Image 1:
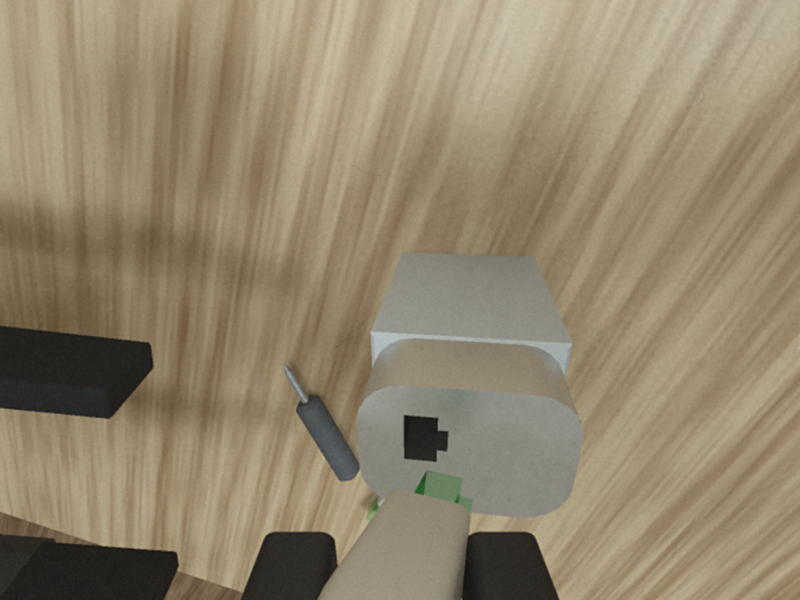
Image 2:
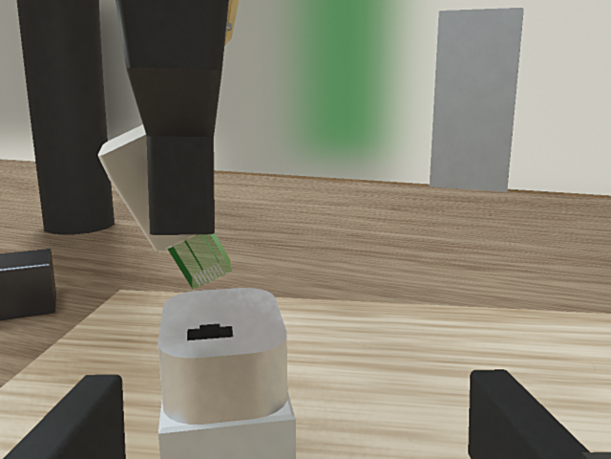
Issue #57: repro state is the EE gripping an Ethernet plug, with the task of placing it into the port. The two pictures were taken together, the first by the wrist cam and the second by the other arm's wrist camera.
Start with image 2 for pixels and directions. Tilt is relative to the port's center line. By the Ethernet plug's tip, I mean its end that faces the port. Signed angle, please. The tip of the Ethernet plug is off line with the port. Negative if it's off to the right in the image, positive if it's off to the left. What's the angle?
-25°
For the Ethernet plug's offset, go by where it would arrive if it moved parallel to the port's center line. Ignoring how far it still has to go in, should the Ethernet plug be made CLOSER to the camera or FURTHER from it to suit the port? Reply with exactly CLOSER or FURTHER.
CLOSER
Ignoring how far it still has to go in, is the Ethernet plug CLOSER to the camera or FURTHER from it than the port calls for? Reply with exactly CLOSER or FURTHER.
FURTHER
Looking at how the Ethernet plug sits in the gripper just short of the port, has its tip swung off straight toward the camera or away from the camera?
Its tip has swung 9° away from the camera.
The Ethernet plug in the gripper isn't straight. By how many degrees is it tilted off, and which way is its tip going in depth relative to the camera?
9°, tip away from the camera
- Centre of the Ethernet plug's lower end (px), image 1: (441, 504)
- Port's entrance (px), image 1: (420, 439)
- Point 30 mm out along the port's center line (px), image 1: (402, 581)
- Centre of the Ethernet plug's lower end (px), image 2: (212, 275)
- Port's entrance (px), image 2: (210, 333)
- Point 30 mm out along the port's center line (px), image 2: (204, 226)
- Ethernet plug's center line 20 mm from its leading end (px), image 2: (176, 215)
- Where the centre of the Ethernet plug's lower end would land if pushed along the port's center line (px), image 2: (214, 324)
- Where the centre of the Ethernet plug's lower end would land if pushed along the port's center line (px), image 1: (444, 445)
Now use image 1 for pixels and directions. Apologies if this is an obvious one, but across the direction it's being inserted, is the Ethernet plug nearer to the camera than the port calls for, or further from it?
further
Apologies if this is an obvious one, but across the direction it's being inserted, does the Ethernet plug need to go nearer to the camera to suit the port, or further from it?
nearer
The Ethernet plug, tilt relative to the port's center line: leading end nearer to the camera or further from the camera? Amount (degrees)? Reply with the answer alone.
25 deg further
